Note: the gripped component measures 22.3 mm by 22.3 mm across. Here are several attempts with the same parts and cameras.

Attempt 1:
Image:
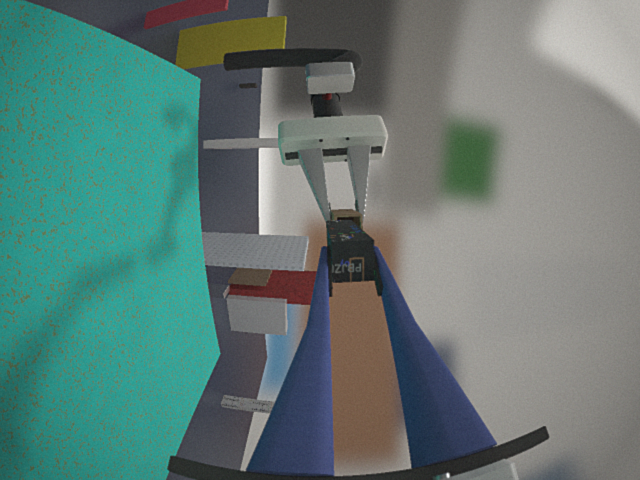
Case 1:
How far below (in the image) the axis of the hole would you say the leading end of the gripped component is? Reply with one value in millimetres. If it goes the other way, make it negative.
+1.0

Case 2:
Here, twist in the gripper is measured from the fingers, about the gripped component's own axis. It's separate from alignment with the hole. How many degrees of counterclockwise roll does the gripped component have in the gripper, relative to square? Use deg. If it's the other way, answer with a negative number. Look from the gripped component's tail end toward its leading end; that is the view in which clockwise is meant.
+2

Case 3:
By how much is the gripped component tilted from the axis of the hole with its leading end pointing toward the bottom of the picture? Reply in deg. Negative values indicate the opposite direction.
0
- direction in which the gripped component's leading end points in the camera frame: [-0.01, -0.18, 0.98]

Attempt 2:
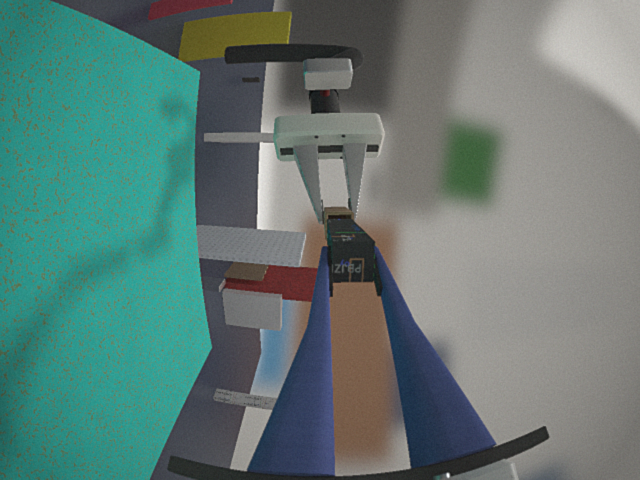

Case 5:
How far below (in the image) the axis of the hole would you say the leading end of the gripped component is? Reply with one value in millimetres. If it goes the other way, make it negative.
+1.6

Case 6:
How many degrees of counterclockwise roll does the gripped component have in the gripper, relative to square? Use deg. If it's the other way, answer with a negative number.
0

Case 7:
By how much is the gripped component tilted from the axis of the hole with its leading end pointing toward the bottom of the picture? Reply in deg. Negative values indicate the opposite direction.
0
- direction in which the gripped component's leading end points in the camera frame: [0.00, -0.19, 0.98]

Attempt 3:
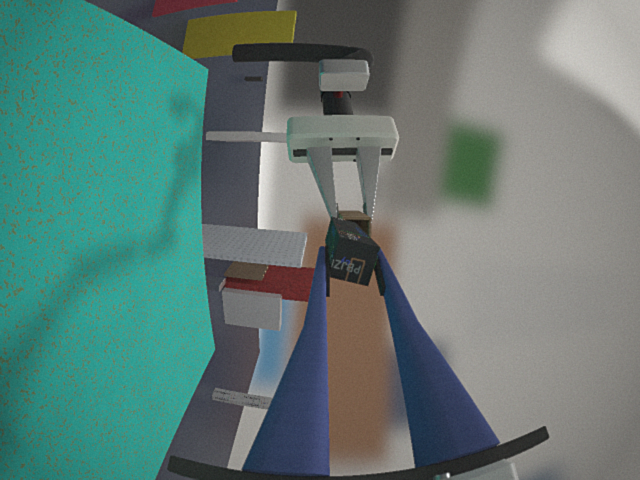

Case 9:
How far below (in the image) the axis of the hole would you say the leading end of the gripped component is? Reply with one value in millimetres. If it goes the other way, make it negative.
-2.3

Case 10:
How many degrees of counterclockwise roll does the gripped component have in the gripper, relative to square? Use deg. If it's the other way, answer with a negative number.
-15

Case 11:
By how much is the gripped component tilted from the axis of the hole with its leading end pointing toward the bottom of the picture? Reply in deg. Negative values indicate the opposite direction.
0
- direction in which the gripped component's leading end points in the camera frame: [0.00, -0.19, 0.98]

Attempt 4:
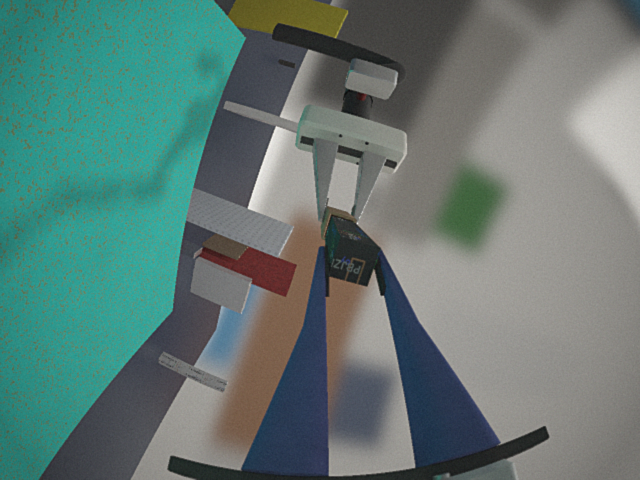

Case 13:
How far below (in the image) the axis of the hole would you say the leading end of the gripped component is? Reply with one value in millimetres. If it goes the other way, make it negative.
0.0

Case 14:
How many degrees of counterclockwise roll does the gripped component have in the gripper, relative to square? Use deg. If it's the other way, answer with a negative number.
-16

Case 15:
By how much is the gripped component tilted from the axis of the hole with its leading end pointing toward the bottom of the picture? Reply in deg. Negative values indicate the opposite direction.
0
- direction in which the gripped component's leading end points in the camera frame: [0.00, -0.19, 0.98]

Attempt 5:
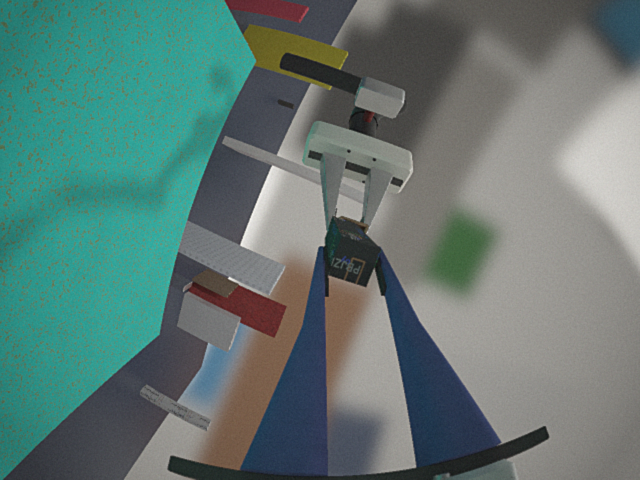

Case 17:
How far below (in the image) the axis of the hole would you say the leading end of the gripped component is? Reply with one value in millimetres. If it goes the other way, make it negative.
-2.9

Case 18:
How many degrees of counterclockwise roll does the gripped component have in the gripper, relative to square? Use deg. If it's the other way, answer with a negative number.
-19

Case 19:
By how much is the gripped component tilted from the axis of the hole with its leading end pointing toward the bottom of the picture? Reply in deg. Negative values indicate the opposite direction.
-9
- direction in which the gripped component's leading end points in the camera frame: [0.00, -0.19, 0.98]

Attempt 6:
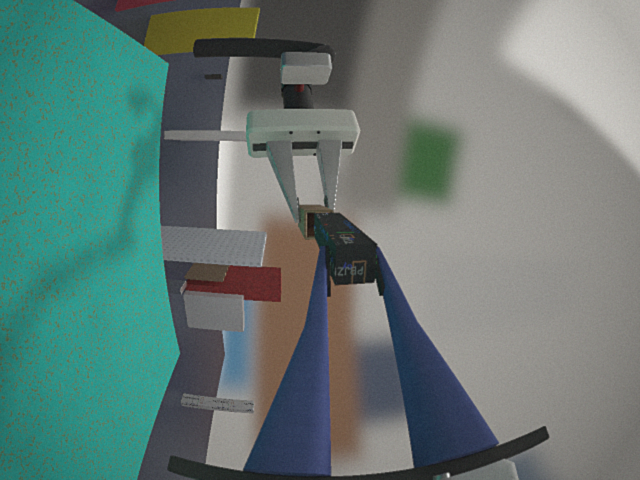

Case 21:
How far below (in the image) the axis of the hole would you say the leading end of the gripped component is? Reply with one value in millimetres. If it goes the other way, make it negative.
-1.6

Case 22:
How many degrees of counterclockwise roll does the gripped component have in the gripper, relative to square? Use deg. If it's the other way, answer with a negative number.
-1

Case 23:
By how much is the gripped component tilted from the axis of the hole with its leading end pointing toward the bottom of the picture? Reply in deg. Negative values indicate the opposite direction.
-4
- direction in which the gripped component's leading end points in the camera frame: [-0.13, -0.26, 0.96]

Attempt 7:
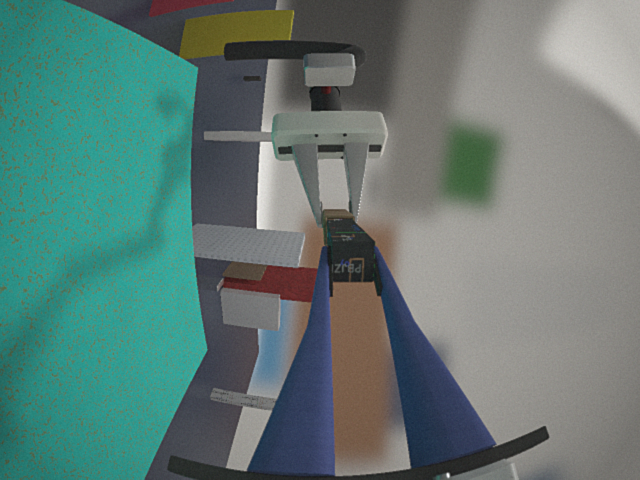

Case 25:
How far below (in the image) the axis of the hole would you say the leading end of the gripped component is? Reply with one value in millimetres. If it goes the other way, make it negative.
0.0

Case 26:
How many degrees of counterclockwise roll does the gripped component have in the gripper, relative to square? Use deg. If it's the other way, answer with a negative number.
0

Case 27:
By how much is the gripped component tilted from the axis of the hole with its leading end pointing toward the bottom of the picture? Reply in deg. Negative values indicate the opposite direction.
0
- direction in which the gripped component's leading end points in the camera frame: [0.00, -0.19, 0.98]

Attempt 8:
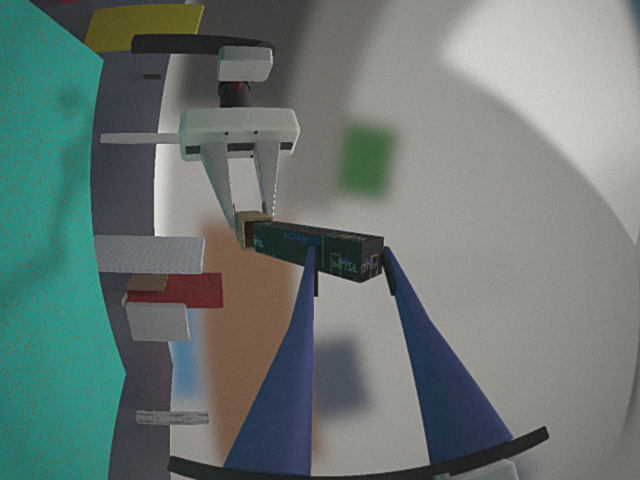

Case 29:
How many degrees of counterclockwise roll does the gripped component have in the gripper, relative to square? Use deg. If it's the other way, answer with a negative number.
0
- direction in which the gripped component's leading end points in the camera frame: [-0.72, -0.14, 0.68]
